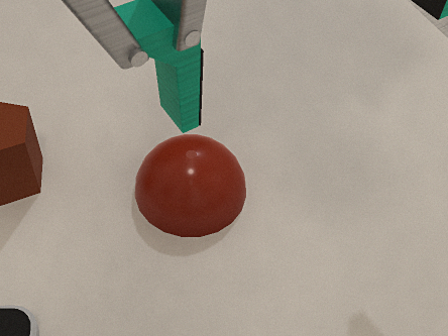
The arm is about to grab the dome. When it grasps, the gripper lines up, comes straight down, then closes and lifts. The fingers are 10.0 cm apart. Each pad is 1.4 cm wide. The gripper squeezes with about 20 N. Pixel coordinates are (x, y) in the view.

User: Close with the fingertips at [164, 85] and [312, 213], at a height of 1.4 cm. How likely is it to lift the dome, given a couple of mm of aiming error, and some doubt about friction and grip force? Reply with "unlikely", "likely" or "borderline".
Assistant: unlikely
